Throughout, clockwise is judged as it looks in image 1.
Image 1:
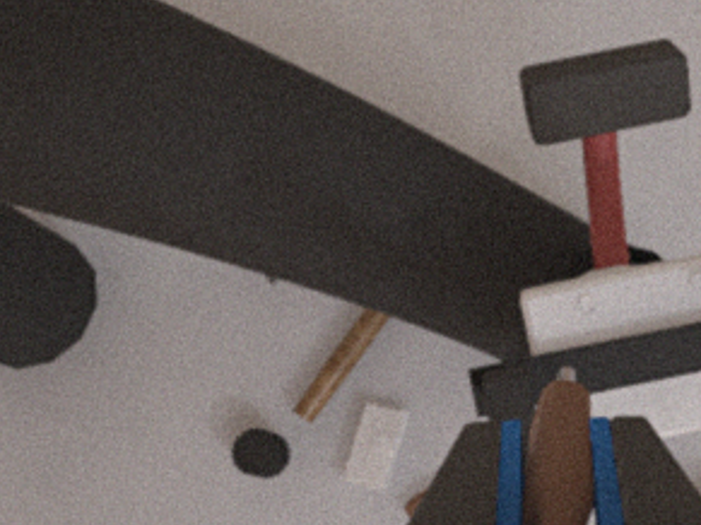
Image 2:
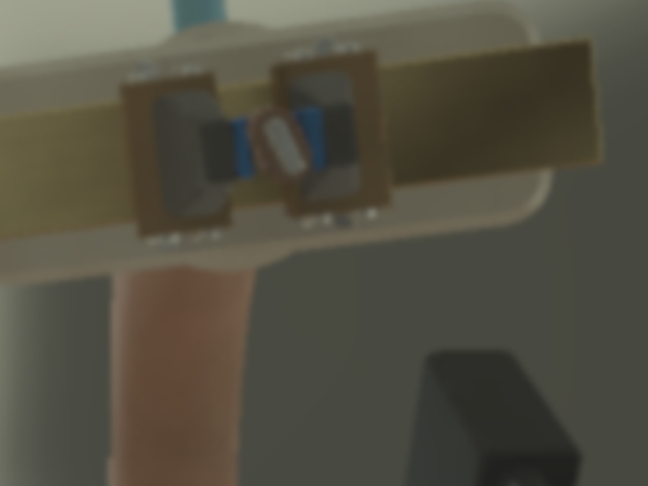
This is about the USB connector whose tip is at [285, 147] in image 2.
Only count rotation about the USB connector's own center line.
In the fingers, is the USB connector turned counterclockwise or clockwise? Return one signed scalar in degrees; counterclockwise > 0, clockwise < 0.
-18

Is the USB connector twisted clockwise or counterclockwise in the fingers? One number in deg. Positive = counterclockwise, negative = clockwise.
-18
